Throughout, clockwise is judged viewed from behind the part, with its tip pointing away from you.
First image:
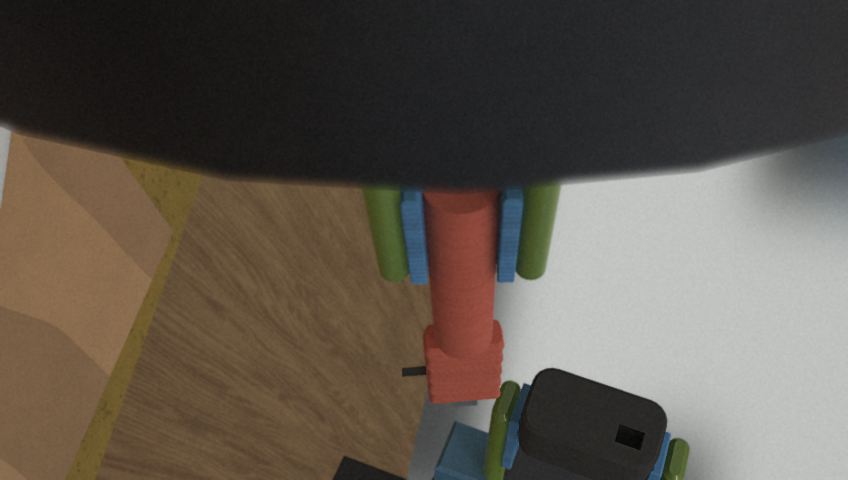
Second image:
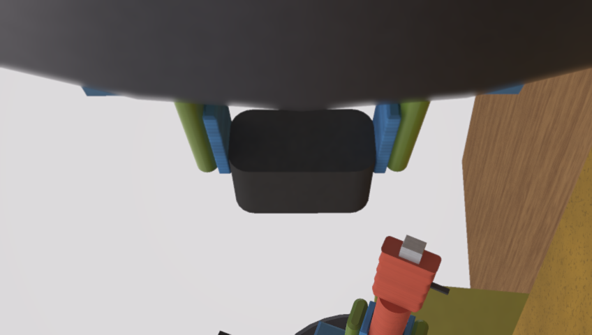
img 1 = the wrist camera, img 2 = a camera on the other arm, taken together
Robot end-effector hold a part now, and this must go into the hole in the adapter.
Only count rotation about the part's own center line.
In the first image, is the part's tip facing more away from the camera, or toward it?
Away
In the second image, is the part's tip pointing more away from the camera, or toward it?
Toward
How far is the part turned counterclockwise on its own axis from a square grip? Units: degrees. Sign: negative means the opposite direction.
4
